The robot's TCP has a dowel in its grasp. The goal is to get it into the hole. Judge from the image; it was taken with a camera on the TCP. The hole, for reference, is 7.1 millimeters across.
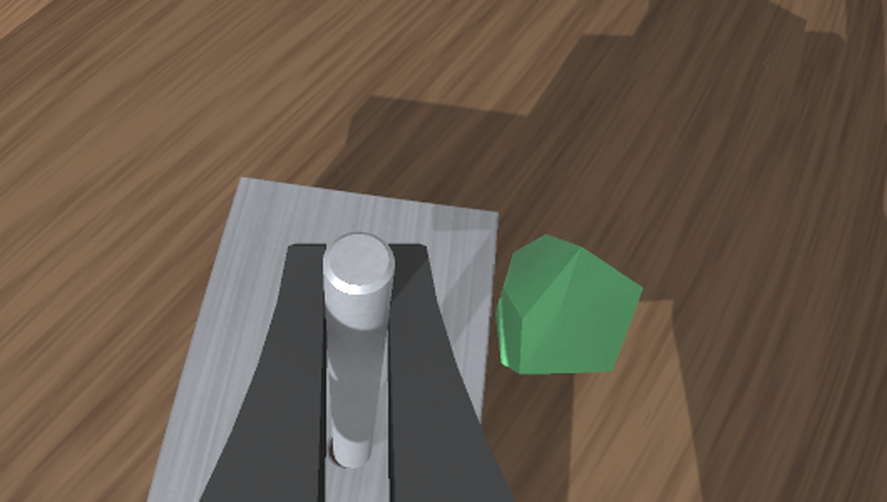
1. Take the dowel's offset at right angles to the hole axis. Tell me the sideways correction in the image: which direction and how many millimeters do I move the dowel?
Left, 1 mm
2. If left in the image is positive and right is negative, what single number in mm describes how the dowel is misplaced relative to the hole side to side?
-1 mm
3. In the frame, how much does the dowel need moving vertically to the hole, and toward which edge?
1 mm, toward the top edge
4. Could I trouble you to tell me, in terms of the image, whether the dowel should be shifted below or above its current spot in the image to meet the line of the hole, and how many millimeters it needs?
Above, 1 mm
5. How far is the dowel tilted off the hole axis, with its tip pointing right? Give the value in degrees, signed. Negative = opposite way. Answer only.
-1
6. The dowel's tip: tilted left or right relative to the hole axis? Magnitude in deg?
Left, 1°
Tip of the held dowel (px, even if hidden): [352, 451]
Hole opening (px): [347, 448]
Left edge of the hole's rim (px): [328, 448]
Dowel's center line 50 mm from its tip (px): [356, 348]
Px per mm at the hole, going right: 5.5
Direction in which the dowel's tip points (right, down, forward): [-0.01, 0.63, 0.78]
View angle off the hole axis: 14°
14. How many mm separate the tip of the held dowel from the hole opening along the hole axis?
Unclear from nearly end-on: about 0 to 8 mm. A side view would help.
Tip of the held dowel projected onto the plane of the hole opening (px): [352, 454]
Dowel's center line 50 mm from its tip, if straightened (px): [352, 351]
